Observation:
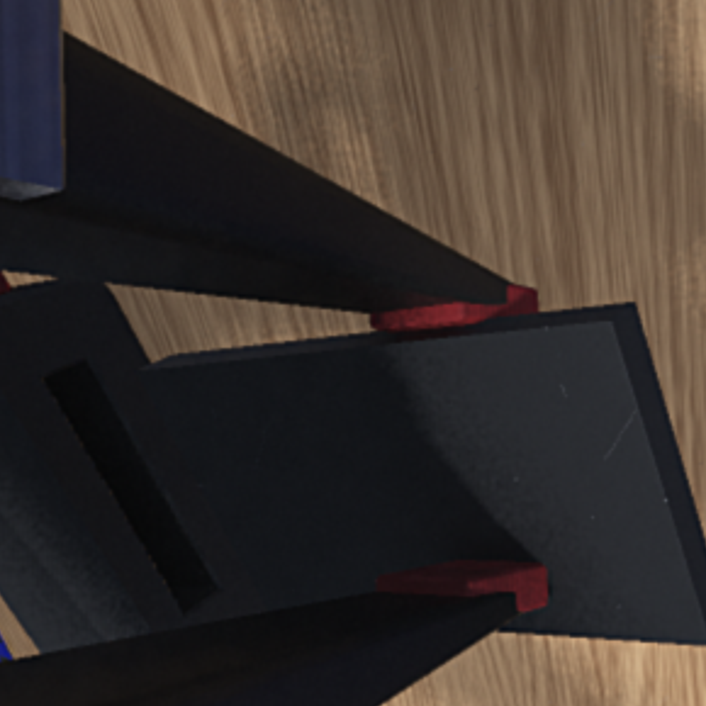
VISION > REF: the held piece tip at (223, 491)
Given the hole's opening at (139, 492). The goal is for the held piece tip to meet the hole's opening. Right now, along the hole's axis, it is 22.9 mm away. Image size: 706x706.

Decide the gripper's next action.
It's lined up and straight, so slide it straight in.
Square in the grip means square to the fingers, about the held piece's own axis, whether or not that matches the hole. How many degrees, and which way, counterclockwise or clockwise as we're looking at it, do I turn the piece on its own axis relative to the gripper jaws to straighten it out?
27 degrees clockwise
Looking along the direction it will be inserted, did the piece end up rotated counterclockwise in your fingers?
Yes
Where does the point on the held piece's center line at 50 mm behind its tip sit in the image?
(451, 488)
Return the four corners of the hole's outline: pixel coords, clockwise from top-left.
(45, 377), (88, 359), (220, 589), (186, 613)
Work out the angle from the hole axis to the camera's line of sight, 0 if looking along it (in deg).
31 deg
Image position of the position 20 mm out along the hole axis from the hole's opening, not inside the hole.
(212, 491)
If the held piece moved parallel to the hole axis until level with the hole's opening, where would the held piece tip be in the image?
(139, 492)
